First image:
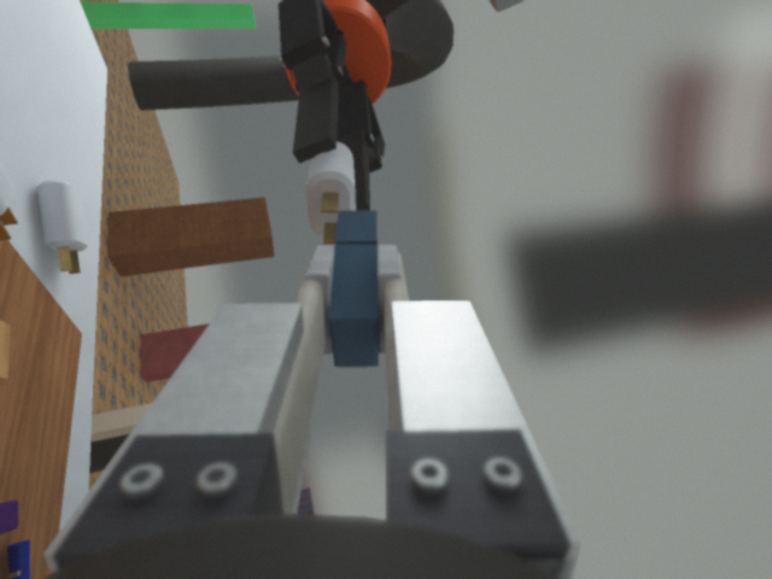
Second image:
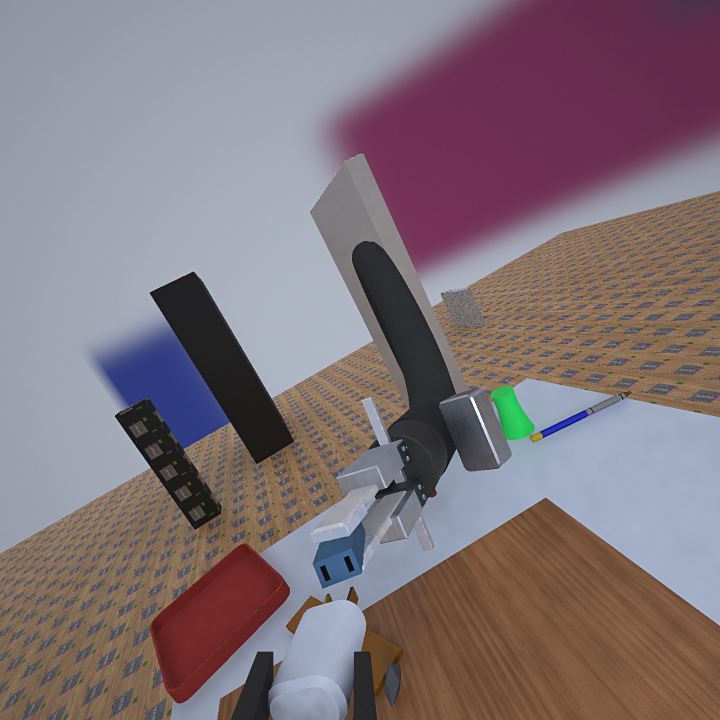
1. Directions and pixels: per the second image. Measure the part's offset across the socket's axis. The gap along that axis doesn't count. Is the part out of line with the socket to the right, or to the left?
right
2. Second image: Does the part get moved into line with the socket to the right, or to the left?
left
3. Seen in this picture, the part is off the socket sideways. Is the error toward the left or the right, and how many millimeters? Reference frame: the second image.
Toward the right, 5.0 mm
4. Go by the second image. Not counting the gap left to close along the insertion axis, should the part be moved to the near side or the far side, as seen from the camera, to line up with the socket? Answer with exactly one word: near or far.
near
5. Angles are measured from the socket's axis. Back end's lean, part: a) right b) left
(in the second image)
b
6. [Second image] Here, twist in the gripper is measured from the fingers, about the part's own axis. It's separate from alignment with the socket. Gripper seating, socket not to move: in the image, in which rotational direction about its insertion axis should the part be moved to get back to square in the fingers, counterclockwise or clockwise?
Clockwise
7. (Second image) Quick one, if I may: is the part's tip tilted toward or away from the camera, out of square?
Toward
